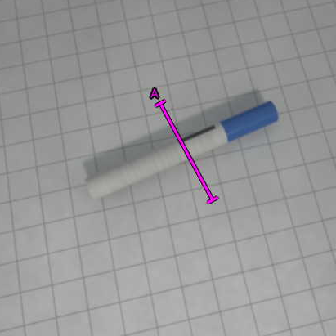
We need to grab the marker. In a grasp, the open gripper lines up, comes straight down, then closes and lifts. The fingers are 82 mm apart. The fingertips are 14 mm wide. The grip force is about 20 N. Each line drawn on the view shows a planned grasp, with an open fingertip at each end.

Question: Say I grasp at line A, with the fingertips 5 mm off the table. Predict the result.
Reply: It's held firmly, and lifts cleanly.
